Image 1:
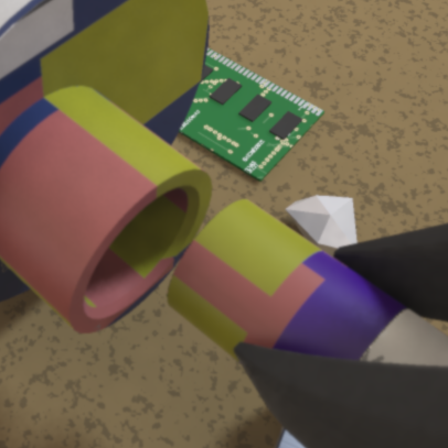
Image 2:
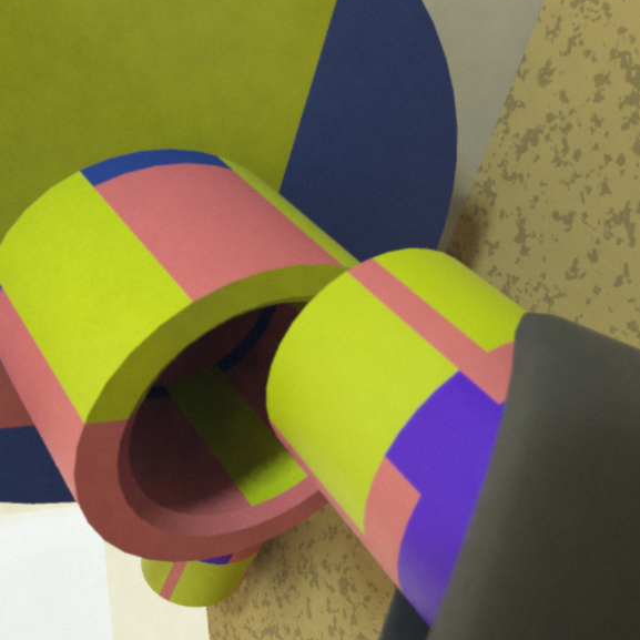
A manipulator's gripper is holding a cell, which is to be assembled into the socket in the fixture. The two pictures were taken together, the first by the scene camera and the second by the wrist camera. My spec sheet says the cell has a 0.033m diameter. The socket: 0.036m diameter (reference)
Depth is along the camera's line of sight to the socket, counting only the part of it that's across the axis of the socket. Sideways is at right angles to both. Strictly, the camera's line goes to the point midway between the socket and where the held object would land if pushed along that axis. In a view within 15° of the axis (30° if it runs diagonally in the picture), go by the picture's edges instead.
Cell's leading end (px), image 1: [209, 253]
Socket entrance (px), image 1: [143, 253]
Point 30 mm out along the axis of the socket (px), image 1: [241, 336]
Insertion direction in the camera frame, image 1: [-0.68, -0.55, 0.50]
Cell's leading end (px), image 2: [383, 359]
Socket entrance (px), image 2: [272, 421]
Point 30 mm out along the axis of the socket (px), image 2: [397, 570]
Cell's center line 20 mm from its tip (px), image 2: [476, 447]
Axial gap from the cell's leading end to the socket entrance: 8.5 mm
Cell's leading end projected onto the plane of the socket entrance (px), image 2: [348, 326]
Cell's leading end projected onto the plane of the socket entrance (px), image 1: [184, 233]
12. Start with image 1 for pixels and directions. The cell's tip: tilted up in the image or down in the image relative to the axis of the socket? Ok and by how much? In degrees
Down, 2 degrees
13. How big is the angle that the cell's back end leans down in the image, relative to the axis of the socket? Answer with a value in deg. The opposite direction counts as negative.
-2
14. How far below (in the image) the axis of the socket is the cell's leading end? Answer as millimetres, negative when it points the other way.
-10.2
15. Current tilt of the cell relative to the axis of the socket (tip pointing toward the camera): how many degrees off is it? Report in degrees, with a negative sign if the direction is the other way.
-1
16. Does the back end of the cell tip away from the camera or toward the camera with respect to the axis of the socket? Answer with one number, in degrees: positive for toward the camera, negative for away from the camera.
+1
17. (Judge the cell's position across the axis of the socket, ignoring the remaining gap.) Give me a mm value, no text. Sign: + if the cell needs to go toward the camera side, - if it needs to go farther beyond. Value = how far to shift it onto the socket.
13.3
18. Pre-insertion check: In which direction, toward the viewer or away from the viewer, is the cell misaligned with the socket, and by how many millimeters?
Away from the viewer, 13.3 mm
